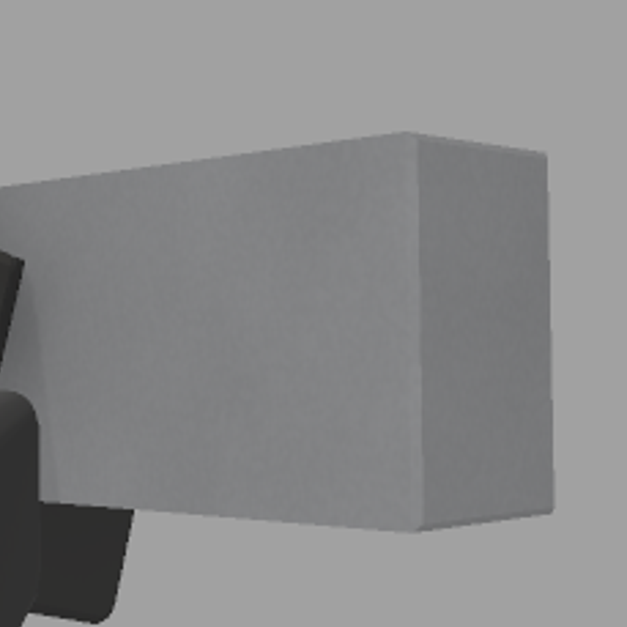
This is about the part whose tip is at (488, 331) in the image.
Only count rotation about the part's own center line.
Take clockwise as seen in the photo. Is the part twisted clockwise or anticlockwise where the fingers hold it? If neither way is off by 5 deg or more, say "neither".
Anticlockwise
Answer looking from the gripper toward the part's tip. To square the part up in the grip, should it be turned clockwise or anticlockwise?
Anticlockwise
